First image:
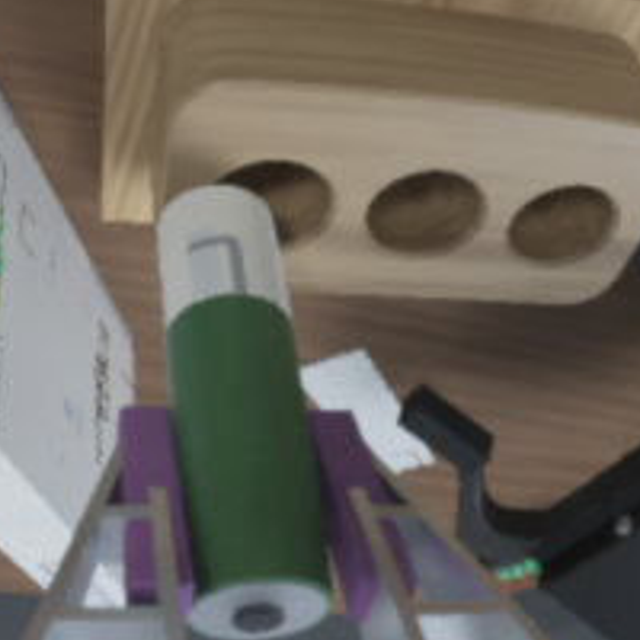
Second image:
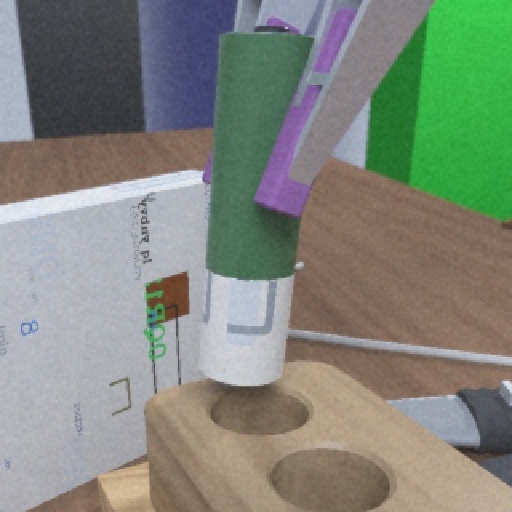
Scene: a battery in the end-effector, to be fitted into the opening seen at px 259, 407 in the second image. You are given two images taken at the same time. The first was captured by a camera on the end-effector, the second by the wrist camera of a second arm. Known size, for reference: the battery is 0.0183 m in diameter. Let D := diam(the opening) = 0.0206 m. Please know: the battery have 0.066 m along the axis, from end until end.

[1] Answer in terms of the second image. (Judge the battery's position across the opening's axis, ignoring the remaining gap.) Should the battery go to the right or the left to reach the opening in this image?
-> The right
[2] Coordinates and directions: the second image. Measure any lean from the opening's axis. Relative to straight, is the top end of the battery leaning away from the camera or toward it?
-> It leans 2 degrees away from the camera.
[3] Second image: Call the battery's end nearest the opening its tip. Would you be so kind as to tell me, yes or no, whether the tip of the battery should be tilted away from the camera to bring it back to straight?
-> Yes
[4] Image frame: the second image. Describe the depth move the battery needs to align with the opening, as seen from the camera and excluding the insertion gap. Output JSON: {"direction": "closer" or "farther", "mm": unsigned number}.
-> {"direction": "closer", "mm": 9}
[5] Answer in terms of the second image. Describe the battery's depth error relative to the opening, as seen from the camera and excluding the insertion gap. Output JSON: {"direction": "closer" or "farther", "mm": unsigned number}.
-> {"direction": "farther", "mm": 9}
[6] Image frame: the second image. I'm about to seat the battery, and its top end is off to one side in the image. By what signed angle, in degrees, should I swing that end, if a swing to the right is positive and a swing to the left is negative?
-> -5°
